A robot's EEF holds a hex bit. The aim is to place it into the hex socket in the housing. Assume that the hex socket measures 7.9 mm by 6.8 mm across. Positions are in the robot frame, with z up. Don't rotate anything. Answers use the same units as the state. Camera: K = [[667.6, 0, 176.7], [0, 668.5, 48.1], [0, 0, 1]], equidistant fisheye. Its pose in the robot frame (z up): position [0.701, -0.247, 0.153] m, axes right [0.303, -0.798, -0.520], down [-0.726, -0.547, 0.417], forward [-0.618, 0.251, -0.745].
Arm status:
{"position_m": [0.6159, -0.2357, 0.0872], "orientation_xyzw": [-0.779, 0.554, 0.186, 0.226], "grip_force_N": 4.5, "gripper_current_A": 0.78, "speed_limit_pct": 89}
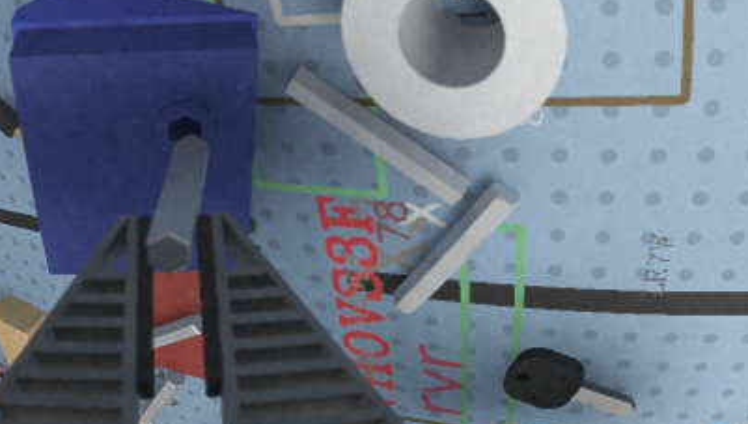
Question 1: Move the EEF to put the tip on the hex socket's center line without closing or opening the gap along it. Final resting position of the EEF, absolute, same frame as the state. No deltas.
[0.6181, -0.2337, 0.0879]

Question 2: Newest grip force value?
4.5 N
